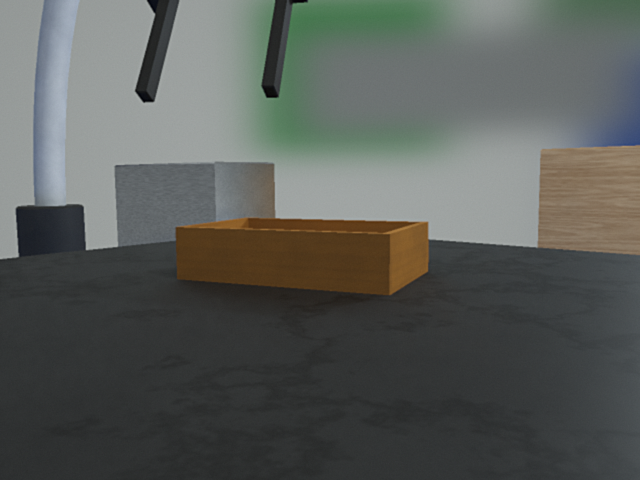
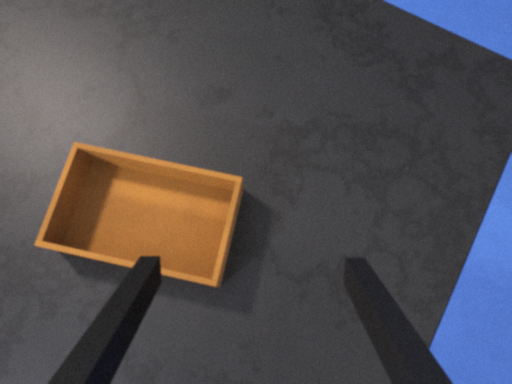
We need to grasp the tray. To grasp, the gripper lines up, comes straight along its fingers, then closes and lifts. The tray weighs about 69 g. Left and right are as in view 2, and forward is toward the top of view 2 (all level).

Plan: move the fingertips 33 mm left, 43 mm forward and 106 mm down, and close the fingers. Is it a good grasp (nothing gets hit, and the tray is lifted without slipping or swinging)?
Yes.

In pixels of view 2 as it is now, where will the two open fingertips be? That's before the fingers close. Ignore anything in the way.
(156, 219) and (264, 220)

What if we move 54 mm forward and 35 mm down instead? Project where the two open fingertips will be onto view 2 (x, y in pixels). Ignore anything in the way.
(182, 178) and (323, 180)

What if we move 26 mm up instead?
(144, 264) and (360, 265)
